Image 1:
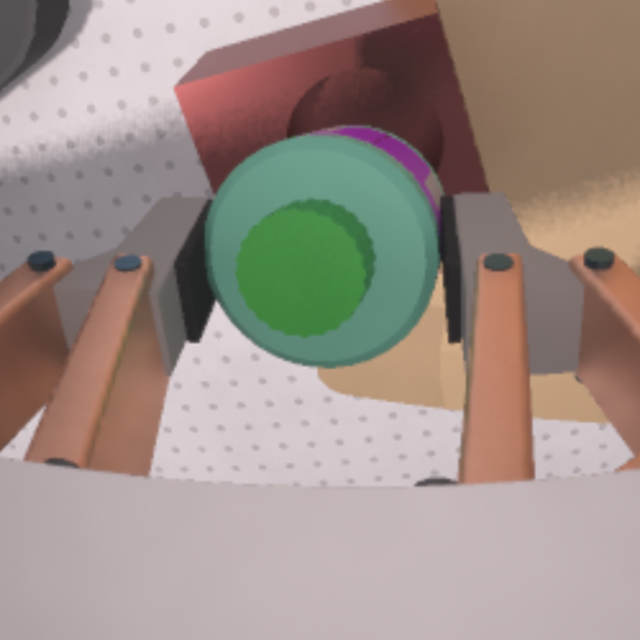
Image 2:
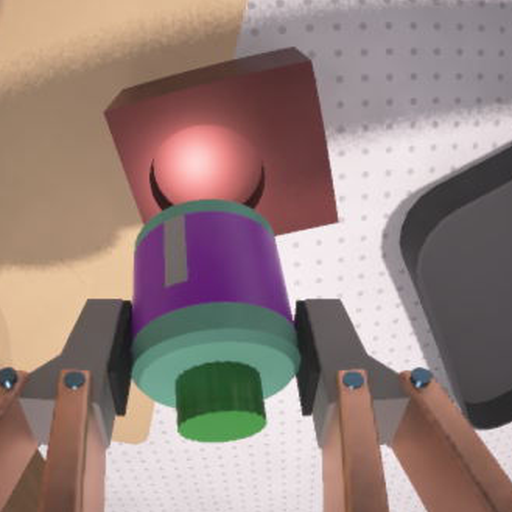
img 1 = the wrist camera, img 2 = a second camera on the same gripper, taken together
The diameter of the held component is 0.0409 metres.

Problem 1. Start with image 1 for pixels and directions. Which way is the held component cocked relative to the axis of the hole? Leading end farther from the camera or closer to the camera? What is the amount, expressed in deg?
farther, 16°
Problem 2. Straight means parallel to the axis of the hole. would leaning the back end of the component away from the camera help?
yes
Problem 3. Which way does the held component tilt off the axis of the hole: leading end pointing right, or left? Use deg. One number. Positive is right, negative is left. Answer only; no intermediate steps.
+8
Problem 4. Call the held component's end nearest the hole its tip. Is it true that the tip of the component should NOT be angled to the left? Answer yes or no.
no
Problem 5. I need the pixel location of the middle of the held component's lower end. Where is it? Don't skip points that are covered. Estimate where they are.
(355, 217)
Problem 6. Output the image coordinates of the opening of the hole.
(364, 144)
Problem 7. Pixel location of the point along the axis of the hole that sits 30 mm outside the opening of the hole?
(358, 189)
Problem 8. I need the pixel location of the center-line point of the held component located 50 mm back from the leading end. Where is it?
(306, 266)
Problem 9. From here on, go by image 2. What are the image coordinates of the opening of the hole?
(207, 180)
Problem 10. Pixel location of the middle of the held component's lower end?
(204, 246)
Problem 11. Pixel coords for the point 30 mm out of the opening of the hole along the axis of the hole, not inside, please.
(206, 216)
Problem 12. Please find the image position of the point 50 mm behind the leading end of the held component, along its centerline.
(220, 407)
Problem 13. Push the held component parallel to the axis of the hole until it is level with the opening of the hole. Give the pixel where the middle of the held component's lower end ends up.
(206, 183)
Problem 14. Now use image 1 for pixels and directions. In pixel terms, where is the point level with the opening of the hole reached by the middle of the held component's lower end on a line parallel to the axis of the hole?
(365, 140)
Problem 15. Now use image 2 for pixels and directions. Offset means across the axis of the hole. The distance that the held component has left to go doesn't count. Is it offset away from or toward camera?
Away
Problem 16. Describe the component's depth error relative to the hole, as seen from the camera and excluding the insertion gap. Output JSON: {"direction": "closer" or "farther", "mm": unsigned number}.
{"direction": "farther", "mm": 1.1}
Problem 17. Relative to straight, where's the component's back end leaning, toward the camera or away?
It's leaning away from the camera.
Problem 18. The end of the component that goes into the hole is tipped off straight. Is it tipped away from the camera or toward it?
toward
